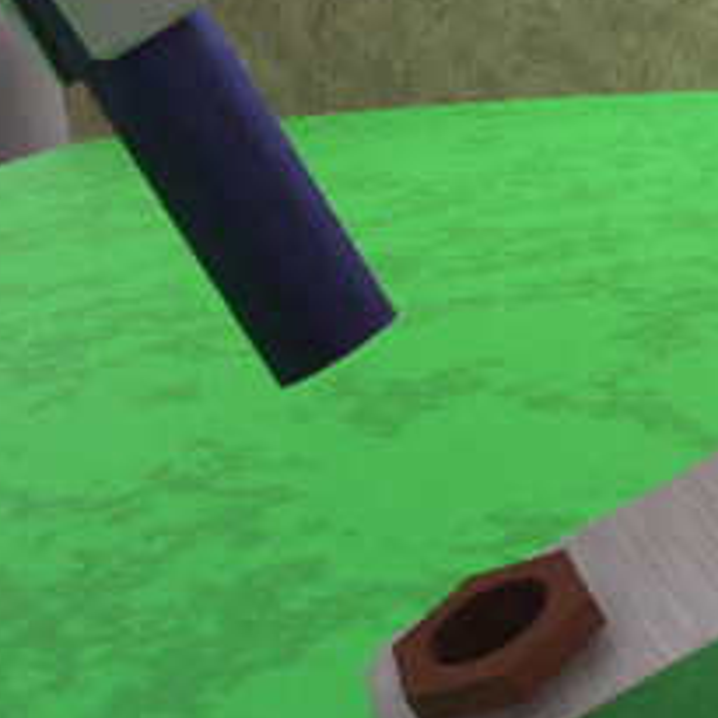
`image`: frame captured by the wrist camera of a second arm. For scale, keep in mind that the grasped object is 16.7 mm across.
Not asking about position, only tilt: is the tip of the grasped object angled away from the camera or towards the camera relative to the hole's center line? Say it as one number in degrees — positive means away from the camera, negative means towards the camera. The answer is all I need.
-5

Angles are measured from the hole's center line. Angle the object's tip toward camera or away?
away

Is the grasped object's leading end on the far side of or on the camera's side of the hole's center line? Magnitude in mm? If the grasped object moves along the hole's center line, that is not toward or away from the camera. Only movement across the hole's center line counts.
Far side, 3.1 mm

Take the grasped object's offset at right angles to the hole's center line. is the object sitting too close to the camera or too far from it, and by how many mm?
too far from the camera, 3.1 mm

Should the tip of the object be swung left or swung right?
It should be swung left.

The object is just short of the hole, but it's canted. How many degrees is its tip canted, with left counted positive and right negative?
-2°

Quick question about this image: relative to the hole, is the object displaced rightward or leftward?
It's displaced rightward.

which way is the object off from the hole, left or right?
right

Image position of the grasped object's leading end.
(337, 349)

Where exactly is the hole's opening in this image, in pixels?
(486, 621)

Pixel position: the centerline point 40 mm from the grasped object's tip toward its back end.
(158, 67)

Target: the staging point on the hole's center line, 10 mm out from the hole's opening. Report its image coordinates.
(449, 558)

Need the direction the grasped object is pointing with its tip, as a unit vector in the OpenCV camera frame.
[0.50, 0.79, 0.35]

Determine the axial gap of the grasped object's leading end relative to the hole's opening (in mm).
39.5 mm

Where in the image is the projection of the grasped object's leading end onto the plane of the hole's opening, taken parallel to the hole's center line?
(491, 606)

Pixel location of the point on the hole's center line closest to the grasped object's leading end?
(330, 361)

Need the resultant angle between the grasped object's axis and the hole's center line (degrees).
6 degrees
